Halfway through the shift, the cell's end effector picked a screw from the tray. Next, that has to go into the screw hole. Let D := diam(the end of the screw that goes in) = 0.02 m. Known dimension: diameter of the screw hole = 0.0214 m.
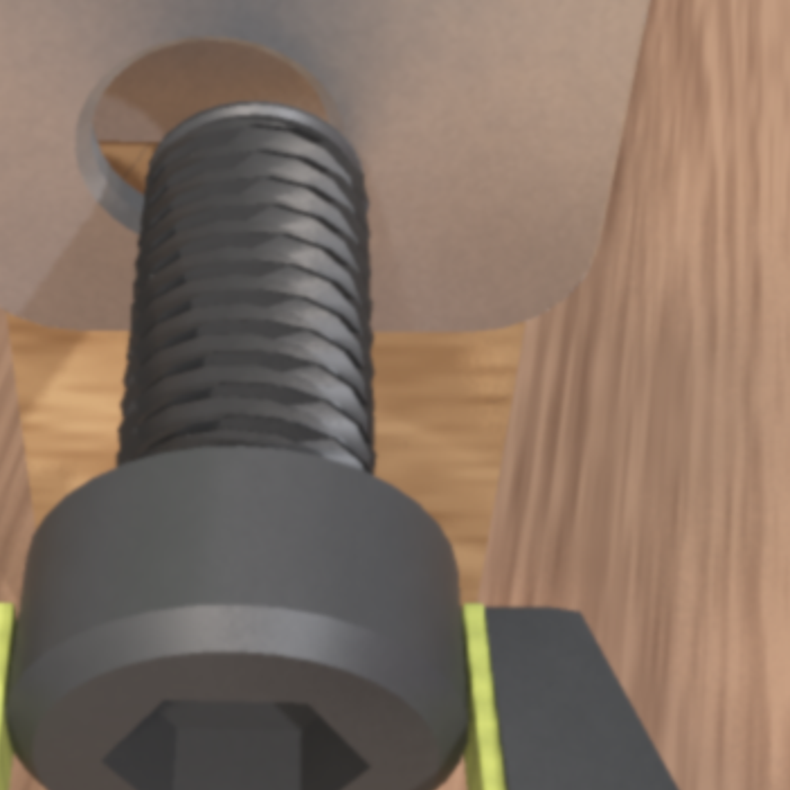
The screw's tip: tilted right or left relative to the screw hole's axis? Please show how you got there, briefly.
Tip at [256, 183]
50 mm back along its center line: [239, 664]
If it were straight, that would be at [259, 653]
The difference has a component of 19.6 px left
At about 14.51 px/mm, that's 19.6 / 14.51 = 1.4 mm
Its tail end leans asin(1.4 / 50) = 2° that way, so its tip points right
=> Right
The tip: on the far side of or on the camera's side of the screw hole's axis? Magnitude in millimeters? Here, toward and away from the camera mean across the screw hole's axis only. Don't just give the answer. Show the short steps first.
Tip at [256, 183], screw hole at [210, 150]
Gap along the axis ≈ 3.4 mm
Pushed straight in, it lands at [255, 159]
Its miss has a component of 8.0 px away from the camera
Scale that way ≈ 8.87 px/mm
Offset = 8.0 / 8.87 = 0.9 mm
=> 0.9 mm to the far side
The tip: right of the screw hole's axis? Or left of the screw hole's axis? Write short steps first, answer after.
Tip at [256, 183], screw hole at [210, 150]
Gap along the axis ≈ 3.4 mm
Pushed straight in, it lands at [255, 159]
Its miss has a component of 45.1 px right
Scale that way ≈ 11.22 px/mm
Offset = 45.1 / 11.22 = 4.0 mm
=> Right
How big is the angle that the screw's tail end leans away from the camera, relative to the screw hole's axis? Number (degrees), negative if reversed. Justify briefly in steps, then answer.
If it were straight, the screw would be seen about 40° from end-on
It's seen about 41° from end-on
Its tail end leans 41 - 40 = 1° away from the camera, so its tip points towards the camera
=> 1
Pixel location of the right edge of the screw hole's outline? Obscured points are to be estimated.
[330, 151]
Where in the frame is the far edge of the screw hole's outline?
[211, 241]
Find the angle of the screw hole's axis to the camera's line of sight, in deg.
39
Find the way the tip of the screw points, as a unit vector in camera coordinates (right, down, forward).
[0.02, -0.76, 0.65]
